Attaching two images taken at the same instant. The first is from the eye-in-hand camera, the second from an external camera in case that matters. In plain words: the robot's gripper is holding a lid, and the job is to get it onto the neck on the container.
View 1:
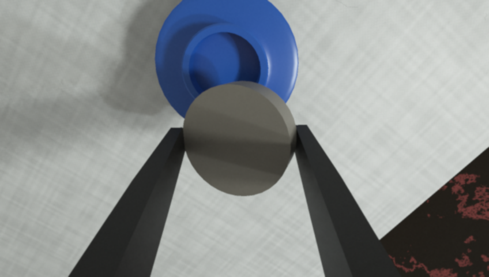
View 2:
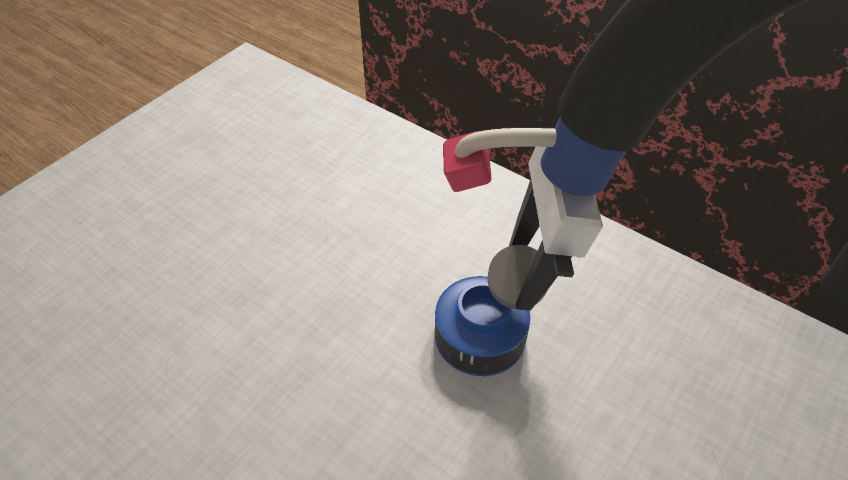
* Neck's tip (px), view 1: (224, 70)
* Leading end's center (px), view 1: (244, 134)
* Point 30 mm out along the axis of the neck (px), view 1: (220, 78)
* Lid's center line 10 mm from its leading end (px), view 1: (238, 139)
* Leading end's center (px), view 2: (518, 279)
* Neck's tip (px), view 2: (484, 303)
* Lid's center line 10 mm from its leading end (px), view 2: (519, 276)
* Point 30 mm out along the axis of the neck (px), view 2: (486, 284)
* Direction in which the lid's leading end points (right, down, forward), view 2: [0.05, 0.34, 0.94]
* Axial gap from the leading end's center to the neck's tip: 22.3 mm
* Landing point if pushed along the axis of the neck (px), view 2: (515, 293)
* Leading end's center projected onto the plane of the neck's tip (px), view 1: (244, 122)

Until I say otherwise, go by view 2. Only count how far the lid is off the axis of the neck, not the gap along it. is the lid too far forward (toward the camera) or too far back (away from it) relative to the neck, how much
too far back, 18.1 mm

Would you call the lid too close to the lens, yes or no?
No

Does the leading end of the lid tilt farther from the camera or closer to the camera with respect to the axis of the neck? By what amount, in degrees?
21 deg farther

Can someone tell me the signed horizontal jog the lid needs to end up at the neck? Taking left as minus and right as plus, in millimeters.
-29.5 mm
